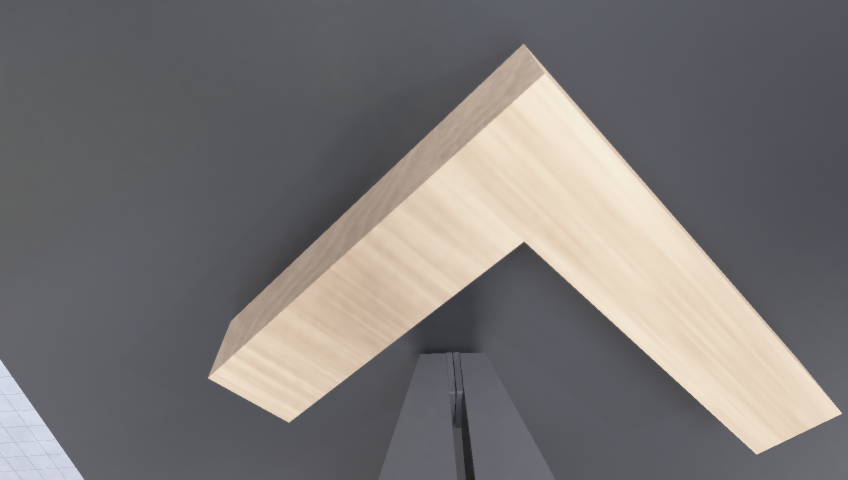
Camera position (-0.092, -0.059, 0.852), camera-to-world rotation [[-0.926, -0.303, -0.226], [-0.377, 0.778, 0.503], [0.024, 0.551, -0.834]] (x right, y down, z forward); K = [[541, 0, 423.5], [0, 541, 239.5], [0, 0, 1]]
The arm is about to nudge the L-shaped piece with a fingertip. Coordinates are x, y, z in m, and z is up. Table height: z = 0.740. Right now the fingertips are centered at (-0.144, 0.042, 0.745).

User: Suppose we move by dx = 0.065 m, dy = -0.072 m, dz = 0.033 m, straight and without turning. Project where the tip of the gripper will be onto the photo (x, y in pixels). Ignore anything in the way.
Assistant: (242, 82)

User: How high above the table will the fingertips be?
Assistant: 0.038 m

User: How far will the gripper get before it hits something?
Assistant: About 0.019 m

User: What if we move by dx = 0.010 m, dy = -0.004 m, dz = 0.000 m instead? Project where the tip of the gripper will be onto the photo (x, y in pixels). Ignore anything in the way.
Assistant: (425, 351)
